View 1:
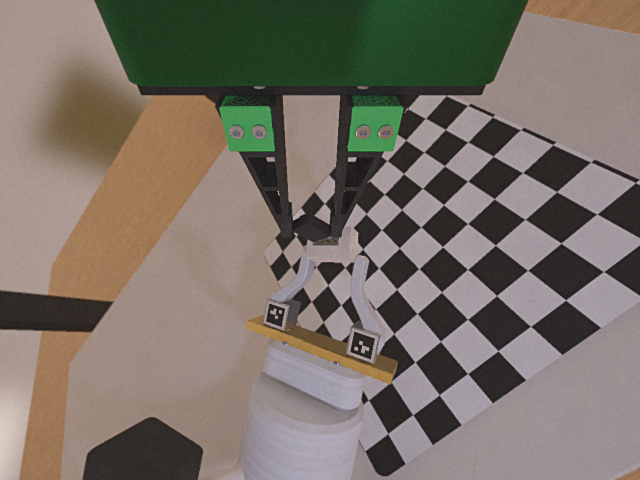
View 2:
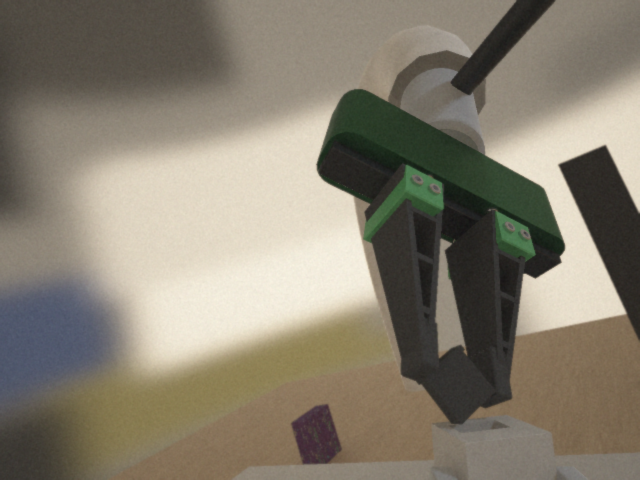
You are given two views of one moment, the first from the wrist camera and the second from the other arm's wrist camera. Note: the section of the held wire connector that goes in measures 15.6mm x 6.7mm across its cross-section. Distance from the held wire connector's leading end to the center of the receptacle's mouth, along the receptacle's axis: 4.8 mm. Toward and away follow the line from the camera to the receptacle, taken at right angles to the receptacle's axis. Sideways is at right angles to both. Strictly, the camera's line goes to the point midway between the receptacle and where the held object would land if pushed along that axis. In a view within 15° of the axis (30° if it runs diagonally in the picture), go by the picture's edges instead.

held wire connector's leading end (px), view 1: (322, 234)
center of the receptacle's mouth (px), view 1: (325, 239)
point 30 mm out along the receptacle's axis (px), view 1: (304, 225)
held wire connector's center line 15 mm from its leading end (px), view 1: (302, 223)
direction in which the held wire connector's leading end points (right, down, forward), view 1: [0.78, 0.42, 0.47]
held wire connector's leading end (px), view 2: (474, 408)
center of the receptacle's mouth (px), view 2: (478, 426)
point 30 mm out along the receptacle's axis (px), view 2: (468, 324)
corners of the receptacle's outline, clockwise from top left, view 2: (447, 425), (494, 420), (511, 427), (461, 433)
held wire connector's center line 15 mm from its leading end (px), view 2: (441, 366)
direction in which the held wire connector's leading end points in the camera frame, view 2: [0.59, 0.76, -0.27]
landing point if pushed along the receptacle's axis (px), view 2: (475, 424)
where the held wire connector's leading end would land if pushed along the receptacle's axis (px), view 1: (325, 236)
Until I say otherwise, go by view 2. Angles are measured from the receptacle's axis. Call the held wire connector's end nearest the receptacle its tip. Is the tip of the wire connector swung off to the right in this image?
Yes.
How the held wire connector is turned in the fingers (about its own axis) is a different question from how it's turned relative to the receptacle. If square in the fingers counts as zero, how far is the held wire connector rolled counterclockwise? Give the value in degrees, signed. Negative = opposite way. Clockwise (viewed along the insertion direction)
-21
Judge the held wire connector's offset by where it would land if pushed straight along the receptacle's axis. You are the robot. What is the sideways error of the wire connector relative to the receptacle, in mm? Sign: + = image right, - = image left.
-0.9 mm
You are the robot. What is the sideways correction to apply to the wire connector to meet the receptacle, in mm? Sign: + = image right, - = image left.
+0.9 mm
